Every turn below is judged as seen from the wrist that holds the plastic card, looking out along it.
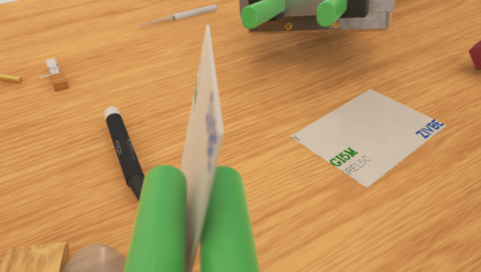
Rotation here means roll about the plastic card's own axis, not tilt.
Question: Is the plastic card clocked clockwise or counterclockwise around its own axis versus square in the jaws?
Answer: Clockwise
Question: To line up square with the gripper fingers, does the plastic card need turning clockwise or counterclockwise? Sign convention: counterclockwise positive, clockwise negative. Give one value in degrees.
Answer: 9
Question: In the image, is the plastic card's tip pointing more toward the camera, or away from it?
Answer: Away
